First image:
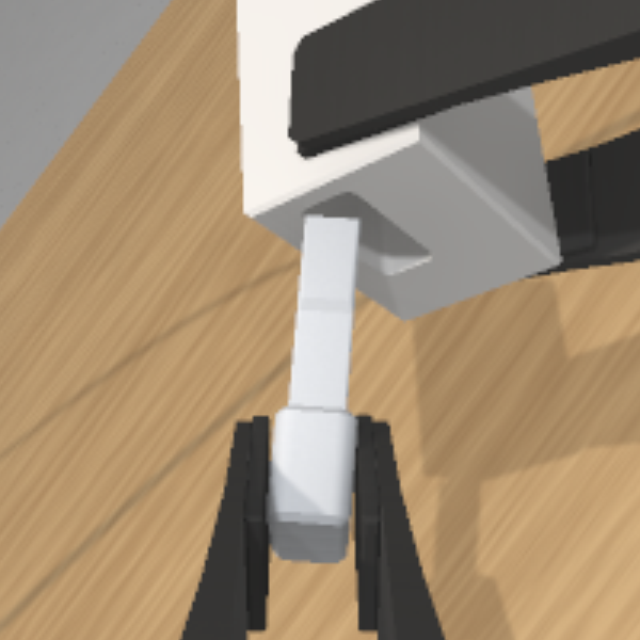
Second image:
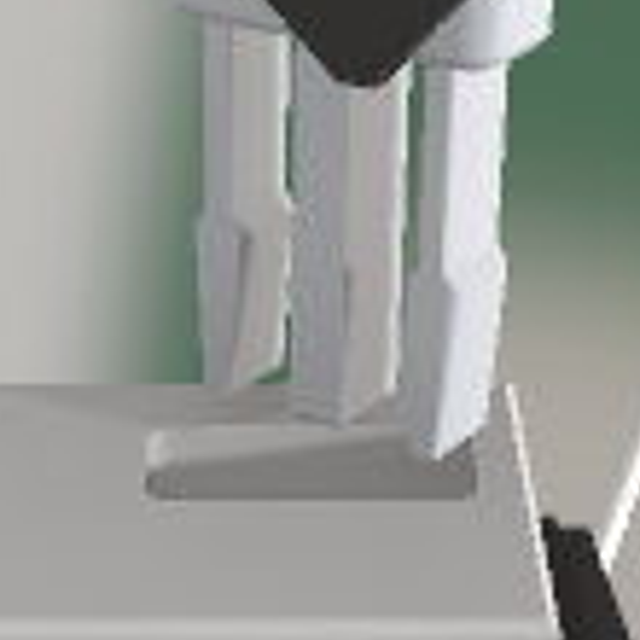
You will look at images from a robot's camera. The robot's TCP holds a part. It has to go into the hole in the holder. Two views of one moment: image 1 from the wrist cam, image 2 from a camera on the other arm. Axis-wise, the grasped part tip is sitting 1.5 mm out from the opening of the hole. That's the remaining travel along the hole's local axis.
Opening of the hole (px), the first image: (369, 236)
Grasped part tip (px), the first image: (332, 249)
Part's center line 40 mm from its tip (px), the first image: (310, 513)
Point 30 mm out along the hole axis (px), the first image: (386, 422)
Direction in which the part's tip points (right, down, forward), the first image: [0.09, -0.93, 0.36]
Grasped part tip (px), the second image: (342, 405)
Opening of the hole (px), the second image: (310, 462)
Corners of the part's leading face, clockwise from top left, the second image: (202, 389), (260, 355), (487, 422), (433, 461)
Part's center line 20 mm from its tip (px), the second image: (350, 150)
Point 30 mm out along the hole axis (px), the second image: (319, 91)
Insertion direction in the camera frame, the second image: [0.00, 0.82, 0.57]
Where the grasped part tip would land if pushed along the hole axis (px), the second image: (342, 422)
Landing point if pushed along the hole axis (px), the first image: (331, 241)
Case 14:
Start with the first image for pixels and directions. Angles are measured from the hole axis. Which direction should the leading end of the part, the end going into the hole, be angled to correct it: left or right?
left
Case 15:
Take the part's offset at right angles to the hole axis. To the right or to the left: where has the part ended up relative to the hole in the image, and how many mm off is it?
To the left, 5.7 mm
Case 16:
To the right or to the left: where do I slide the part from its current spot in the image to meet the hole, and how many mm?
To the right, 5.7 mm
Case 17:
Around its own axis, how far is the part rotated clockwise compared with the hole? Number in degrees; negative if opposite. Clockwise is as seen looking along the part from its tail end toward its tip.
35
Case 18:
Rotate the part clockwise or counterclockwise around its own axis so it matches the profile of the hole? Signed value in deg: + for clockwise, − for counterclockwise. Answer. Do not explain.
-35
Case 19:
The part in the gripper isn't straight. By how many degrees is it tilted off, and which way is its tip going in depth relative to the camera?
5°, tip toward the camera
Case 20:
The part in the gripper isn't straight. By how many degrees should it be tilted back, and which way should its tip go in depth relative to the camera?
5°, tip away from the camera
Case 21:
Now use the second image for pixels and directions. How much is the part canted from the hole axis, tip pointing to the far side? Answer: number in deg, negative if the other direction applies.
-9
